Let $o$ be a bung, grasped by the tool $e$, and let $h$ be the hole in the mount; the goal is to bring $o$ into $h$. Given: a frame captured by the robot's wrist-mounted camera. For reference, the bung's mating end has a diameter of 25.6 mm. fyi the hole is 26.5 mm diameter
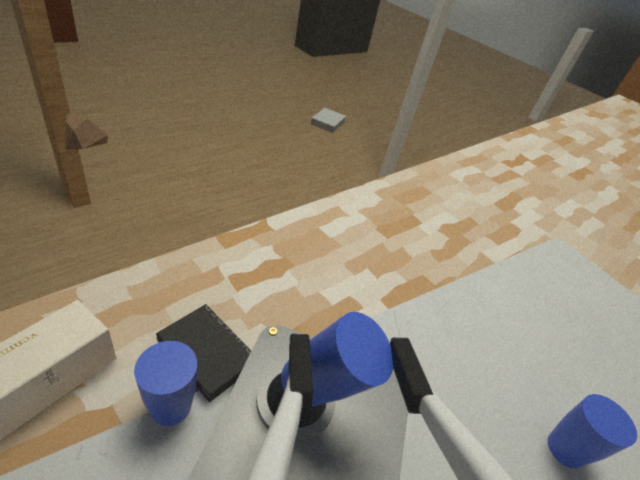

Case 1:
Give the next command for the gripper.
Tilt the bung's top 27° left, pivoting on its tip. Then slide it straight in.
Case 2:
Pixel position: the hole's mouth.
[297, 396]
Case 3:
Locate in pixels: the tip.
[302, 381]
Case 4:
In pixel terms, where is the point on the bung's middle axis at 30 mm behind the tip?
[348, 356]
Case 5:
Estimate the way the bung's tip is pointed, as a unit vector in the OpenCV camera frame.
[-0.60, 0.52, 0.61]
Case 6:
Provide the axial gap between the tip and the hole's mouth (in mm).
13.2 mm
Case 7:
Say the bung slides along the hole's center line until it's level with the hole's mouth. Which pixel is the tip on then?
[297, 396]
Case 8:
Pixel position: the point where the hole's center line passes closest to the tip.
[301, 381]
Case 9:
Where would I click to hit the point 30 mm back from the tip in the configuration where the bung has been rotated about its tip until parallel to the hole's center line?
[314, 340]
